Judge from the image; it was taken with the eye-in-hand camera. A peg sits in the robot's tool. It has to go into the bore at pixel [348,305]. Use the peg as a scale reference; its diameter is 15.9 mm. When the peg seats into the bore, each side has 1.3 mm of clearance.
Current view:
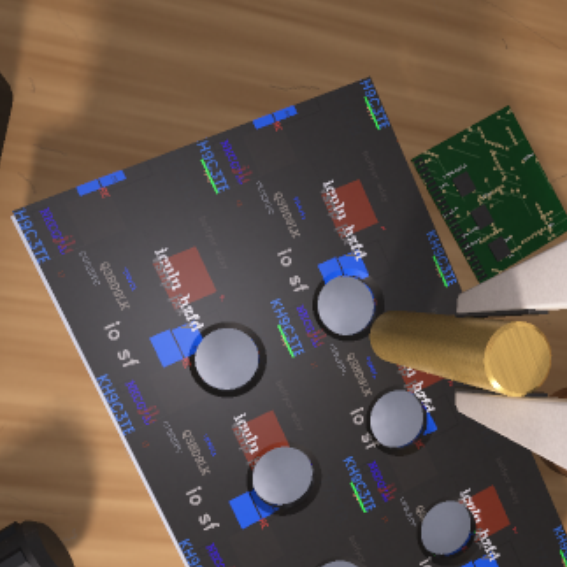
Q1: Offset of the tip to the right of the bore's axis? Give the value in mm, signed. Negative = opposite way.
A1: 13
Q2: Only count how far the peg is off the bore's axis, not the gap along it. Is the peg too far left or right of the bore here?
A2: right
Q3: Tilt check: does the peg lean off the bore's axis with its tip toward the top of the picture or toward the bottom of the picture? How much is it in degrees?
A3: 3 deg up
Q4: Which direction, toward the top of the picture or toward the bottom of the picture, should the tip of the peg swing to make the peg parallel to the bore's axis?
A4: down
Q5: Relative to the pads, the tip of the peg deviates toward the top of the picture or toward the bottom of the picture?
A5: up
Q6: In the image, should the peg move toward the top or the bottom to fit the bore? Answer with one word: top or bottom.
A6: top
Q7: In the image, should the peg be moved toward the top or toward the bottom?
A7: Top
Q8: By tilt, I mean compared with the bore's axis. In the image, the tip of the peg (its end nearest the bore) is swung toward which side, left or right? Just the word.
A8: left
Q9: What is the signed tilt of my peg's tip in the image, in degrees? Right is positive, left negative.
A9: -5°
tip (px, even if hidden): [394, 336]
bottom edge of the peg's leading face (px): [393, 359]
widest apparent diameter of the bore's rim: 61 px
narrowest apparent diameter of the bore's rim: 59 px
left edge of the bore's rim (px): [318, 304]
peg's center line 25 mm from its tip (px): [422, 341]
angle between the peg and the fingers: 11 deg
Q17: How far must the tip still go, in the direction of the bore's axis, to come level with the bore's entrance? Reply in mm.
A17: Unclear when looking along the axis: roughly 0 to 15 mm. A side view would help.
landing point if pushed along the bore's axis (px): [392, 336]
